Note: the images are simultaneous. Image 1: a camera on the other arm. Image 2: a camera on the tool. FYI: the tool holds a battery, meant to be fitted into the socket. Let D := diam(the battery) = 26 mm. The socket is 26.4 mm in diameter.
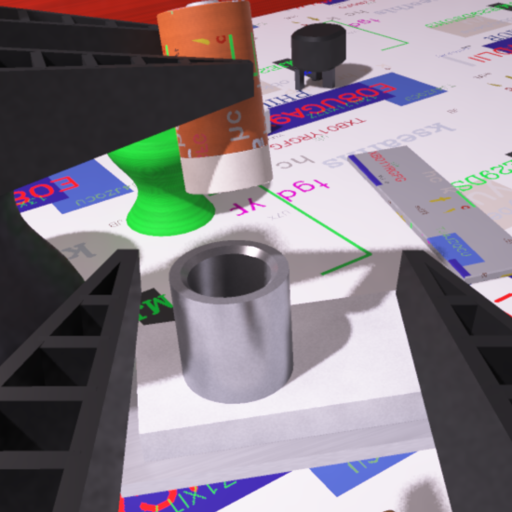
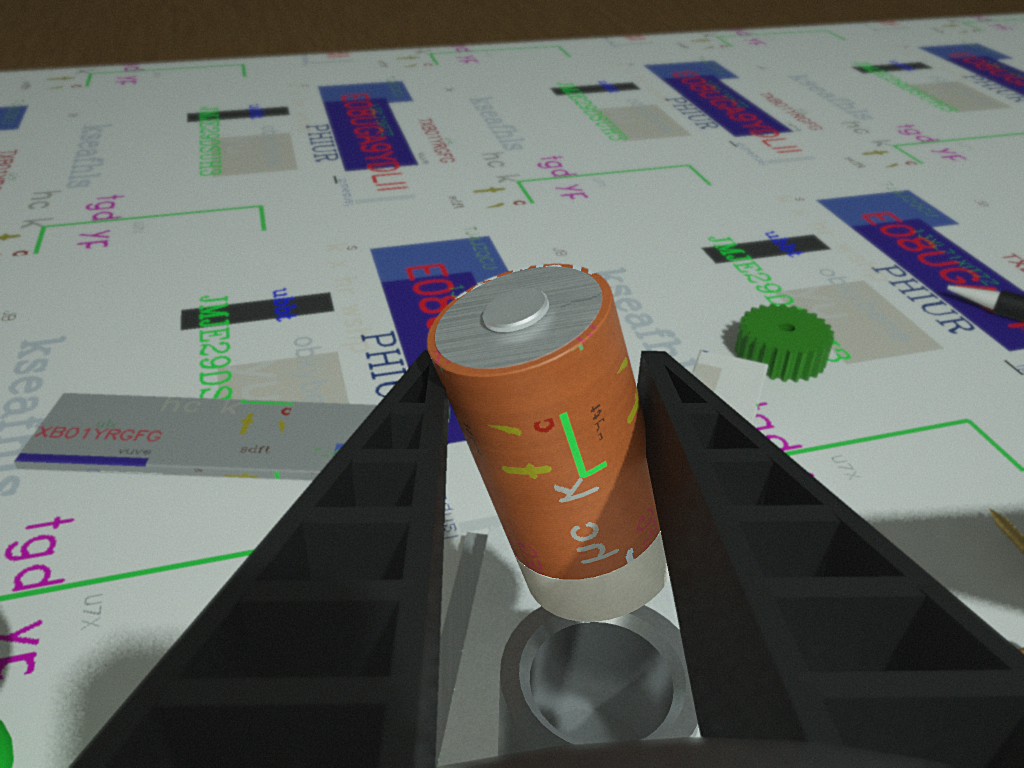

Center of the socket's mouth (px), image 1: (228, 270)
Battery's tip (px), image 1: (229, 185)
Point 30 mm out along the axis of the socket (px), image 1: (220, 182)
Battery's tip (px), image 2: (600, 558)
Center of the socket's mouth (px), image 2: (602, 673)
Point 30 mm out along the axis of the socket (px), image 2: (618, 562)
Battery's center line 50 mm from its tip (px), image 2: (517, 313)
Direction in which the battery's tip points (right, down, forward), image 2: [0.28, 0.77, 0.57]
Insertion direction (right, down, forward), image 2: [-0.02, 0.80, 0.60]
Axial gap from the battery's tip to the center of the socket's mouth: 27.2 mm
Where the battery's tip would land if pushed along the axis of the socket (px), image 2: (587, 658)
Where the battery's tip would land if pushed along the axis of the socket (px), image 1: (236, 264)
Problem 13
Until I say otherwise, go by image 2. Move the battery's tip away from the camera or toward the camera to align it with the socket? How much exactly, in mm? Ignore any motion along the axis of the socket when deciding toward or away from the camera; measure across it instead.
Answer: Toward, 2.7 mm
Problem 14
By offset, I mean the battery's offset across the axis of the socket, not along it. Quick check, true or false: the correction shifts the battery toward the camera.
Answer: True
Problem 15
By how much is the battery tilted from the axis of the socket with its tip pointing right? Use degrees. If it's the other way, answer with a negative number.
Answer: 17.5
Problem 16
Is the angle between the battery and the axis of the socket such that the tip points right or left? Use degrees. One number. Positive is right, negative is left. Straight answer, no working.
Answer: 17.5
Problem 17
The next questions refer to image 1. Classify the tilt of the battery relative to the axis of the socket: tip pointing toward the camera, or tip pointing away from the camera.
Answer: Toward
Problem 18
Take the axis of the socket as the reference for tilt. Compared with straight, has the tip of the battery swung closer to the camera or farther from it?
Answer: closer
